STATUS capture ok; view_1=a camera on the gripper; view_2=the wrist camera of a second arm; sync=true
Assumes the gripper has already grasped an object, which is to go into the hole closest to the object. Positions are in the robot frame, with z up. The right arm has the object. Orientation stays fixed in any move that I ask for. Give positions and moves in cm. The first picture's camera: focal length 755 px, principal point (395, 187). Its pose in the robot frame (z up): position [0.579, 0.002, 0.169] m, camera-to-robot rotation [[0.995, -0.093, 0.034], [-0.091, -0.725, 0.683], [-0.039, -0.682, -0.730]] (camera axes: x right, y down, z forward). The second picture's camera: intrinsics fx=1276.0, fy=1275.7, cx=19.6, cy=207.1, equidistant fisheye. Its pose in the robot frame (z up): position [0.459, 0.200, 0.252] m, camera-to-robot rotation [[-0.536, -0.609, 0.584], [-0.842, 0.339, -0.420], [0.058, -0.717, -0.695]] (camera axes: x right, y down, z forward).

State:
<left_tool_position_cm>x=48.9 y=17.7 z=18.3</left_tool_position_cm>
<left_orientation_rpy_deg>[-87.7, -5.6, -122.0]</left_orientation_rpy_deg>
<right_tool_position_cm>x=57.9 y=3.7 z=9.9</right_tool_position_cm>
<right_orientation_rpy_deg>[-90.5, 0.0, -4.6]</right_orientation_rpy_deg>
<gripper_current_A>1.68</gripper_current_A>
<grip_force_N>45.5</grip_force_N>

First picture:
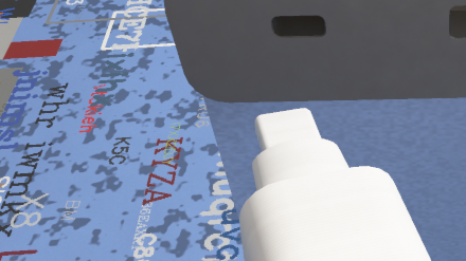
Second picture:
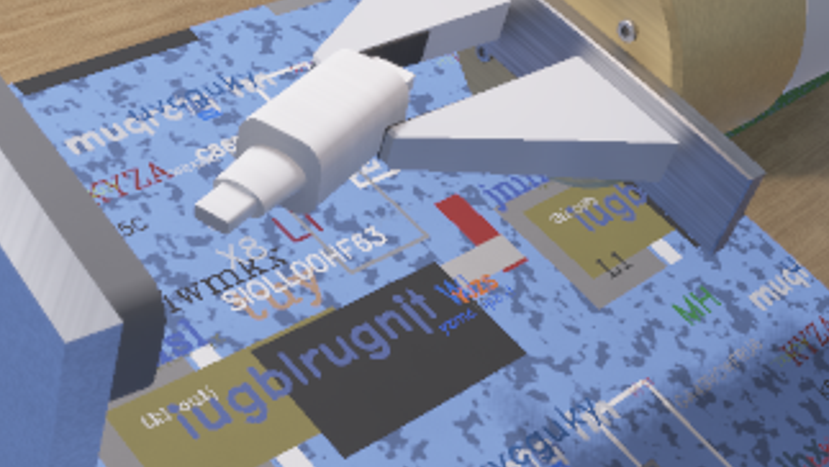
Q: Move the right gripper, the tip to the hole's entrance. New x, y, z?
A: x=58.1 y=5.9 z=9.9
